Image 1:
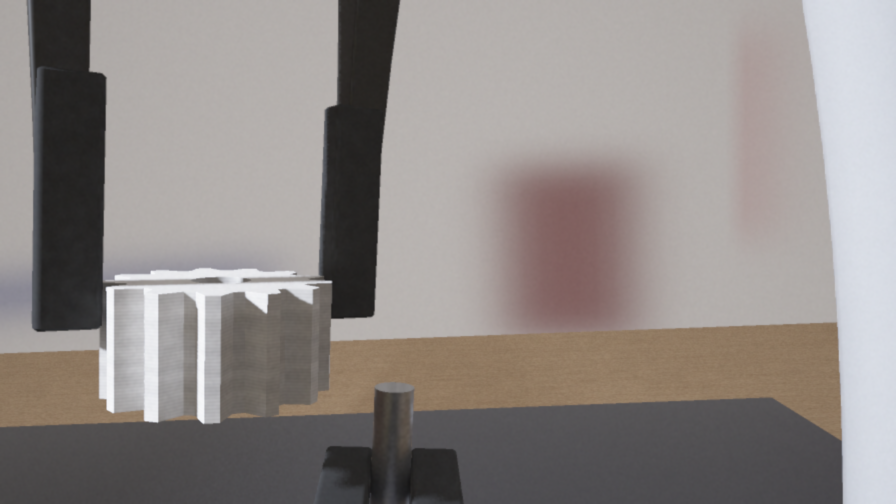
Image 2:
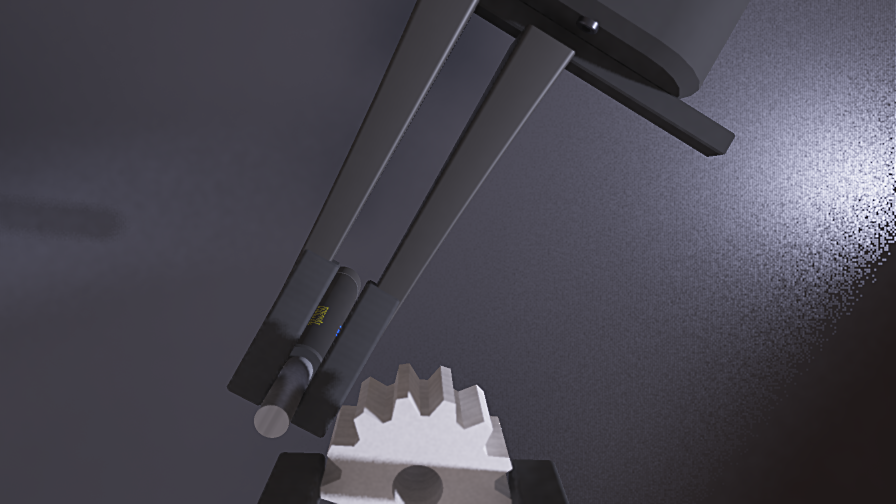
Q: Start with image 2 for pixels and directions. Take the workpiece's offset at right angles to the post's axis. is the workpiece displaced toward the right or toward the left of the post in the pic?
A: toward the right
